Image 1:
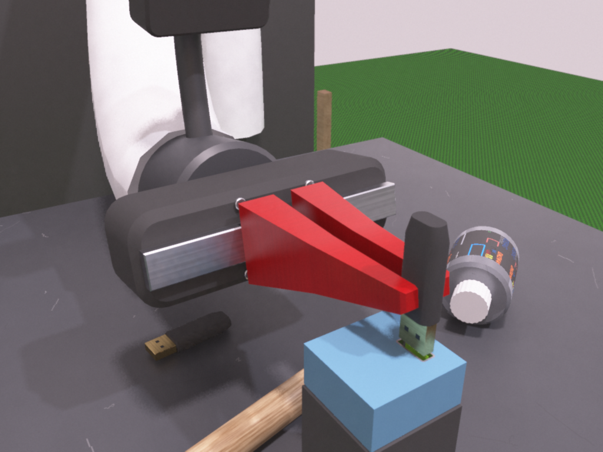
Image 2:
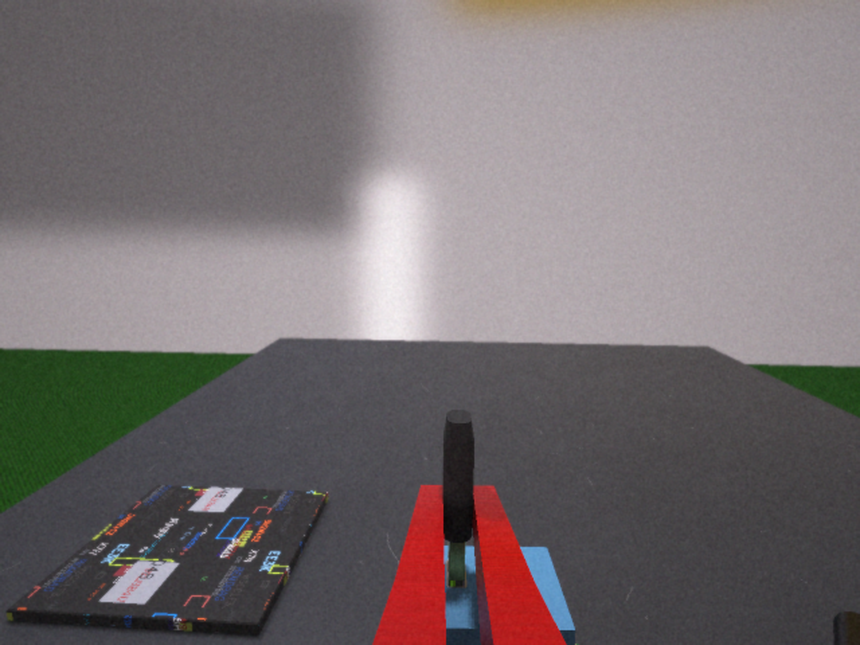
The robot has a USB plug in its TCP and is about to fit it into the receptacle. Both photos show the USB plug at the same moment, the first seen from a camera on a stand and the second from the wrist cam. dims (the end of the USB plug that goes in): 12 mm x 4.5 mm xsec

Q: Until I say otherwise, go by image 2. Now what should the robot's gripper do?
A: It's lined up and straight, so slide it straight in.
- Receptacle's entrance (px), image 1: [415, 348]
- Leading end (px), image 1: [415, 344]
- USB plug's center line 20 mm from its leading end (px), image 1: [421, 293]
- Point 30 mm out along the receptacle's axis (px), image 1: [423, 270]
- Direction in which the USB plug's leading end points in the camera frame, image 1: [0.00, 0.89, 0.45]
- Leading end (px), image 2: [455, 568]
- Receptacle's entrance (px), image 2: [456, 573]
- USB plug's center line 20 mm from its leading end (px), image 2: [457, 503]
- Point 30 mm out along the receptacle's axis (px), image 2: [457, 476]
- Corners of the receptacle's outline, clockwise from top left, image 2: [447, 560], [463, 560], [465, 586], [448, 586]
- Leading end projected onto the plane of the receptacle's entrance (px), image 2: [455, 573]
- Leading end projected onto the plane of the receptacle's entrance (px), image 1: [415, 348]
